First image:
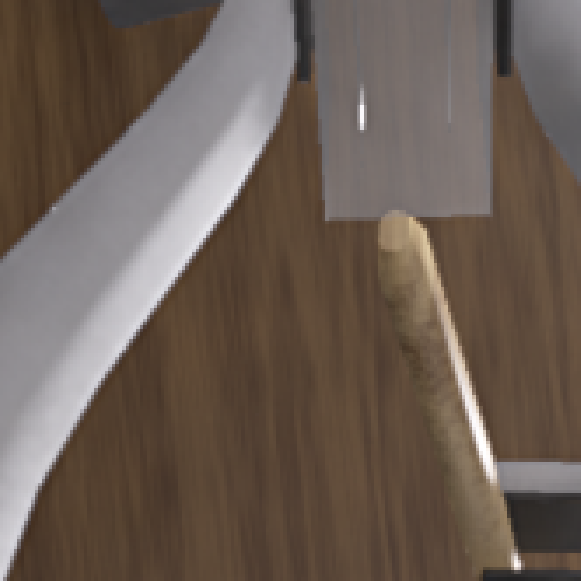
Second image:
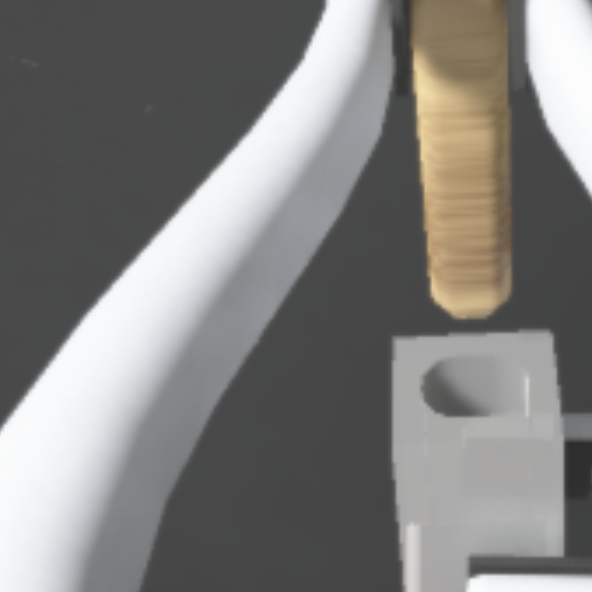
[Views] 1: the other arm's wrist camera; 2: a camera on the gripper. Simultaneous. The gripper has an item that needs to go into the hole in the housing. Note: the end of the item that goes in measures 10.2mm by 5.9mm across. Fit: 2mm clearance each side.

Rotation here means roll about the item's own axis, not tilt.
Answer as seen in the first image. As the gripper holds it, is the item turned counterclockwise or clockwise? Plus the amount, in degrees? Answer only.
0 deg
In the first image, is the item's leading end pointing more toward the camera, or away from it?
toward
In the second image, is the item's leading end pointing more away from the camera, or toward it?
away
